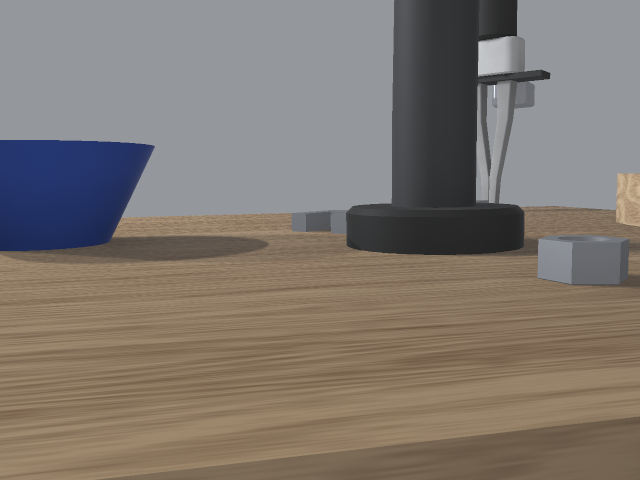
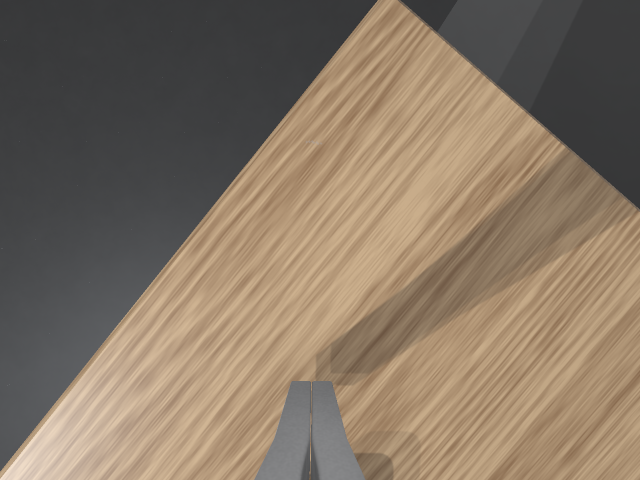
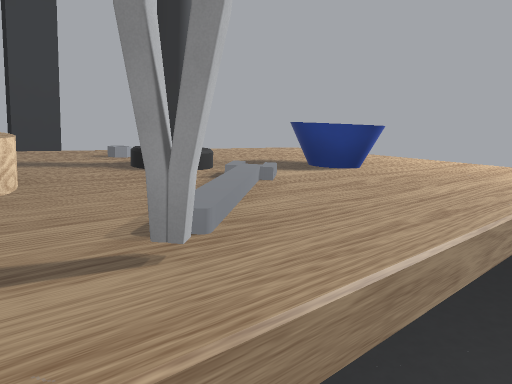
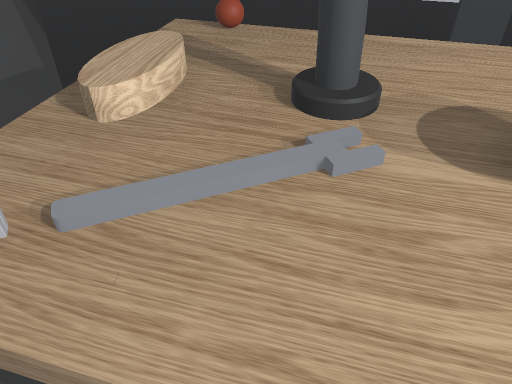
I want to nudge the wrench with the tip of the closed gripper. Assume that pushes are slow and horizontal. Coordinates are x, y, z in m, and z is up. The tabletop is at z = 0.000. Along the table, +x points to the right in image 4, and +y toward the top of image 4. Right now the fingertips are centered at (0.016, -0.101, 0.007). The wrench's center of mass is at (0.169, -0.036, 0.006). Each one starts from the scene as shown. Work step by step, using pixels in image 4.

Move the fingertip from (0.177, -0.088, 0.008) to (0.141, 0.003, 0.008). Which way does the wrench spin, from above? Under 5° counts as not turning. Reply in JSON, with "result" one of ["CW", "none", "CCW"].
Center of mass: (243, 173)
Path: (254, 216) to (211, 144)
Looking along the push, its line passes 0.011 m left of the center of mass.
Pushing on the left turns it clockwise.
Answer: {"result": "CW"}

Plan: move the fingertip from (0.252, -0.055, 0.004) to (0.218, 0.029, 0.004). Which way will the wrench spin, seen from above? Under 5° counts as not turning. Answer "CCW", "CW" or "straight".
Center of mass: (243, 173)
Path: (357, 190) to (300, 131)
Looking along the push, its line passes 0.070 m right of the center of mass.
Pushing on the right turns it counterclockwise.
Answer: CCW

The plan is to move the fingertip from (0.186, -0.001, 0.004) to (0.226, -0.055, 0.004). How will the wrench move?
Center of mass: (243, 173)
Path: (264, 149) to (321, 189)
Looking along the push, its line passes 0.035 m left of the center of mass.
Pushing on the left turns it clockwise.
Answer: It slides, and turns clockwise by about 25° (seen from above).

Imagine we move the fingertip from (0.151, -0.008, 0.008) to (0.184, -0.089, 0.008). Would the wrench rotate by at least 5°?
Center of mass: (243, 173)
Path: (222, 151) to (263, 218)
Looking along the push, its line passes 0.006 m right of the center of mass.
Pushing on the right turns it counterclockwise.
Answer: Yes.

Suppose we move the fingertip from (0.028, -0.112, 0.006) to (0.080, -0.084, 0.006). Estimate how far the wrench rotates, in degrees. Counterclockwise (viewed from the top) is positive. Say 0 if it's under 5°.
Center of mass: (243, 173)
Path: (9, 246) to (108, 215)
The line of the push goes through the center of mass.
That leaves almost no lever to turn it.
Answer: 0
